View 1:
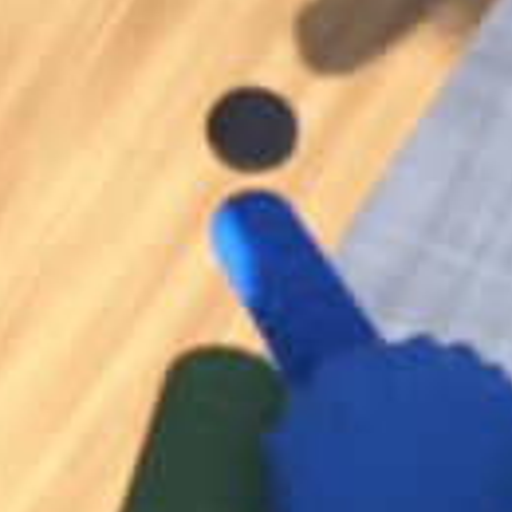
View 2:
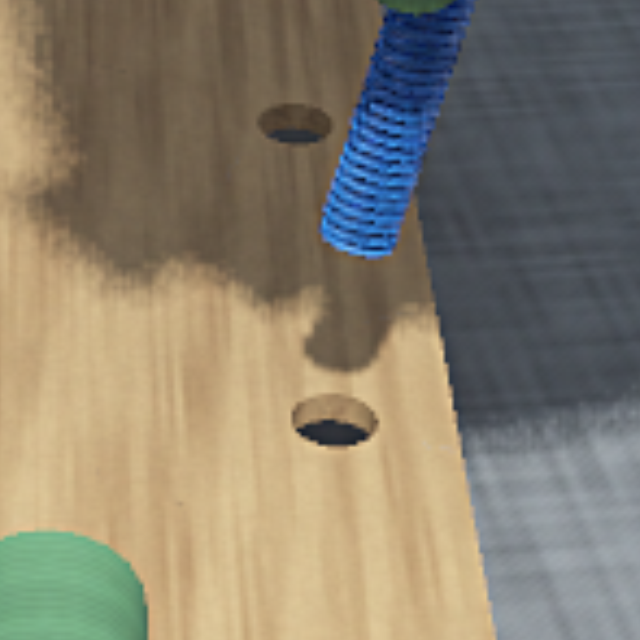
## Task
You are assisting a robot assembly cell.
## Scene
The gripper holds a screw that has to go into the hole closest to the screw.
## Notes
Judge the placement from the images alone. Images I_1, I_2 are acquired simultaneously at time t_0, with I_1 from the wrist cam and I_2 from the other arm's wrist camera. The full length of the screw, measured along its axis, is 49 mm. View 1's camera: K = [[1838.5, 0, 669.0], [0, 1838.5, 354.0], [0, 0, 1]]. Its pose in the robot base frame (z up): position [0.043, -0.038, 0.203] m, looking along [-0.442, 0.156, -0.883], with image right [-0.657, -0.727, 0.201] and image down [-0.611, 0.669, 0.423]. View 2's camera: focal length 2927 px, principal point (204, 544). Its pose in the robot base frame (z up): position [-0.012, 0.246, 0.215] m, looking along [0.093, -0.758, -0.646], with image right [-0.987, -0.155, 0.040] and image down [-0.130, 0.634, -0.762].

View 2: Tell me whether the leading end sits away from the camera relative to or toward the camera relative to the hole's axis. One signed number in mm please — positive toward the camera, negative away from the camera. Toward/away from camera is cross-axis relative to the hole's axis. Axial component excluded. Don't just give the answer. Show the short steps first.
View 2: leading end at (356, 238), hole at (334, 420)
View 1: leading end at (252, 228), hole at (252, 130)
Let g be the gap along the axis, d the offset away from view 2's camera, and s the offset to the right in view 2
s ≈ 0.6 mm
In view 2 it looks 18.1 mm out along the axis: 0.79 g + 0.61 d = 18.1
In view 1 it looks 8.3 mm out along the axis: 0.31 g - 0.74 d + 0.59 s = 8.3
Solving: g = 23.6 mm, d = -0.9 mm
So: 0.9

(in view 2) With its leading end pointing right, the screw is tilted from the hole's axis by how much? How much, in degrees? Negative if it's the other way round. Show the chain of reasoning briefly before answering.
Leading end at (356, 238)
20 mm back along its center line: (413, 58)
If it were straight, that would be at (371, 63)
The difference has a component of 41.4 px right
At about 10.59 px/mm, that's 41.4 / 10.59 = 3.9 mm
Its rear end leans asin(3.9 / 20) = 11° that way, so its leading end points left
So: -11

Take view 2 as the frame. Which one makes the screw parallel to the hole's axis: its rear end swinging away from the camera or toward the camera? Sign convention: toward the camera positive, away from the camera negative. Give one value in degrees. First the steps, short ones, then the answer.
If it were straight, the screw would be seen about 56° from end-on
It's seen about 64° from end-on
Its rear end leans 64 - 56 = 8° away from the camera, so its leading end points toward the camera
So: 8
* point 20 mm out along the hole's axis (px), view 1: (252, 203)
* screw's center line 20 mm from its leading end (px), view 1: (313, 327)
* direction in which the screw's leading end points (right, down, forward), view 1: [-0.42, -0.44, 0.80]
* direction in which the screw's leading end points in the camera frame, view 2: [-0.24, 0.80, 0.54]
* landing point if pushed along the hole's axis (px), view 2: (339, 425)
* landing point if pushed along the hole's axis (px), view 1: (252, 140)

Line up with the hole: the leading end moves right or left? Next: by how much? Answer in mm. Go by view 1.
0.0 mm
